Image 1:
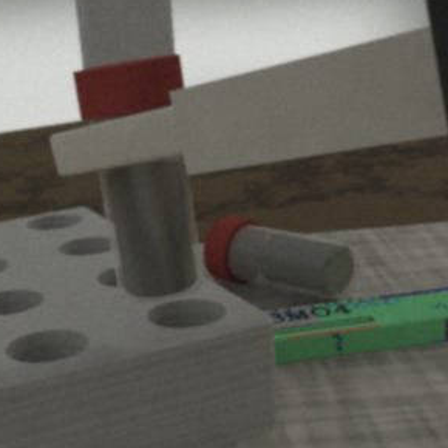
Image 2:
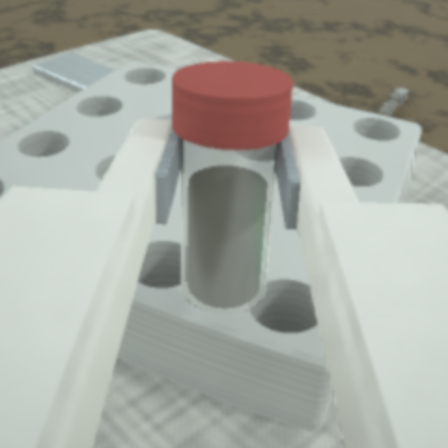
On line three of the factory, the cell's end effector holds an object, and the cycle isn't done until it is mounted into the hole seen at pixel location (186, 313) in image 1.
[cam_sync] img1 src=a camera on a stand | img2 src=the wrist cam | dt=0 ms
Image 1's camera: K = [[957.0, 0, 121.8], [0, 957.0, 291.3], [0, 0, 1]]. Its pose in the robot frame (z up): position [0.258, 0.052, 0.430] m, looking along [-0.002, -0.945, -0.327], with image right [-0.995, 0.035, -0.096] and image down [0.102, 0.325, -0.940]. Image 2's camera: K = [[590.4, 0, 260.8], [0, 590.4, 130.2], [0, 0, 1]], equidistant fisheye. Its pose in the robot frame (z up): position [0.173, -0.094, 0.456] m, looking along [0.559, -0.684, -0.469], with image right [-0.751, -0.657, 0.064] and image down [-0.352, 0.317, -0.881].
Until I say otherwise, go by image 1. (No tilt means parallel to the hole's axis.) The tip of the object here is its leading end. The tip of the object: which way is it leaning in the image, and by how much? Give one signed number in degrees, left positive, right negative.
-4°
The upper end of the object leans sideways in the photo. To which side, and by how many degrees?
Left, 4°
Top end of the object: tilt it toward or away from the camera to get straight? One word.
toward
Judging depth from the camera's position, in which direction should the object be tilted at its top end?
Toward the camera's position
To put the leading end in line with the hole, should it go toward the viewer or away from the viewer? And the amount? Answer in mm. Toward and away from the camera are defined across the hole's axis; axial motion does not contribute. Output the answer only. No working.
19.5 mm away
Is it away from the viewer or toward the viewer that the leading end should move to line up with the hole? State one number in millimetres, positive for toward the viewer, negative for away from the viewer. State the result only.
-19.5
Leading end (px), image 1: (162,290)
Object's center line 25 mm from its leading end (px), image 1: (146,193)
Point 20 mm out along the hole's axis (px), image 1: (180,243)
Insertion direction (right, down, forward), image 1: [0.10, 0.94, 0.33]
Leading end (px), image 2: (223,290)
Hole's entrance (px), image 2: (287,305)
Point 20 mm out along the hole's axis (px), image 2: (294,251)
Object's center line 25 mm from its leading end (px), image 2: (226,206)
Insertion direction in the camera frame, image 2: [-0.06, 0.88, 0.47]
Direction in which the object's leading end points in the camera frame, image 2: [-0.06, 0.92, 0.38]
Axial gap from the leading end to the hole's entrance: 13.9 mm
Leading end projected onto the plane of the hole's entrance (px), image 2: (222,327)
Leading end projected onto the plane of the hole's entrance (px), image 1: (166,341)
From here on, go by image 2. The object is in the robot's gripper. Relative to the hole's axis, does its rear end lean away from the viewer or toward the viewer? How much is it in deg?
5° away
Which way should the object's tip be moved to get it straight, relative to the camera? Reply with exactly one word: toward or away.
away
